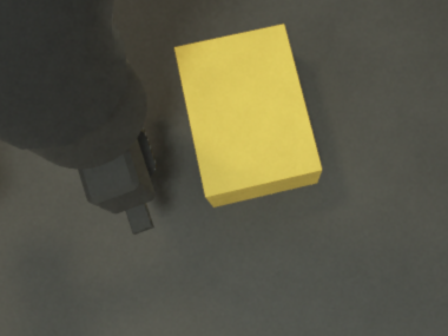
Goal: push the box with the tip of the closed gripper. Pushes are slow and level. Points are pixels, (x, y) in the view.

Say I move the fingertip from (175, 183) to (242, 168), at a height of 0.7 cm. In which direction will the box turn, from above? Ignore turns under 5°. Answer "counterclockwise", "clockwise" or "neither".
counterclockwise
